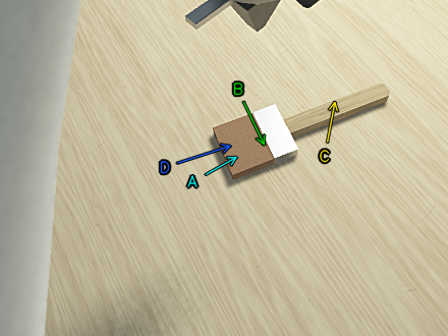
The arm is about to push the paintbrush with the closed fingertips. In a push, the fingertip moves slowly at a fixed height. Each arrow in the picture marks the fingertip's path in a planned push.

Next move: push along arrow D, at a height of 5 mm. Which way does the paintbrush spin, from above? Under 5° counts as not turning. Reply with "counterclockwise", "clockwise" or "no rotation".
no rotation

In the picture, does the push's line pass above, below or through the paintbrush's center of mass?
Through it

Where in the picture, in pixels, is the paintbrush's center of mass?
[286, 128]

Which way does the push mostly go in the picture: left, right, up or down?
right

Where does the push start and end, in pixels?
From [177, 163] to [230, 146]
